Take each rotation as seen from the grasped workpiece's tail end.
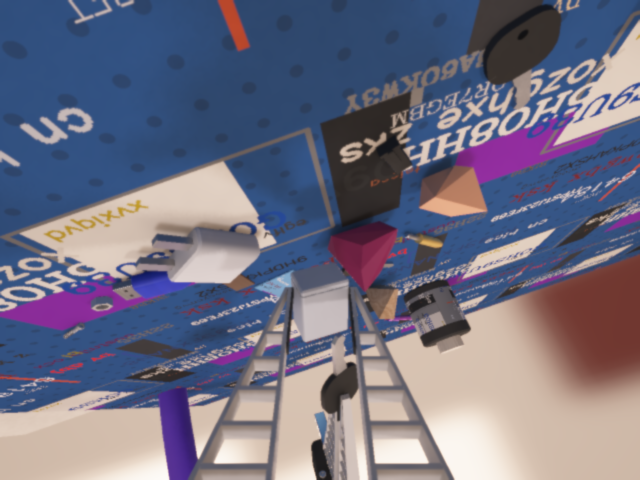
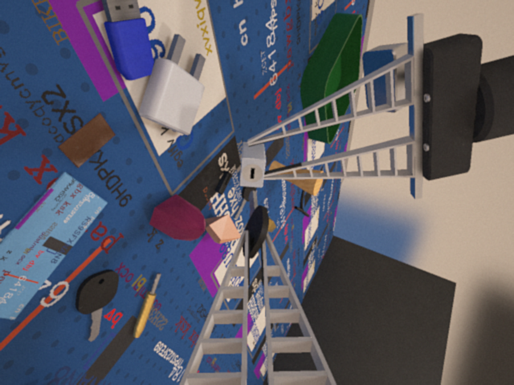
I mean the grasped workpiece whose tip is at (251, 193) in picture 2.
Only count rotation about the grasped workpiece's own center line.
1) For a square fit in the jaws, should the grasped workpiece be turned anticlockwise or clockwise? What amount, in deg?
anticlockwise, 25°
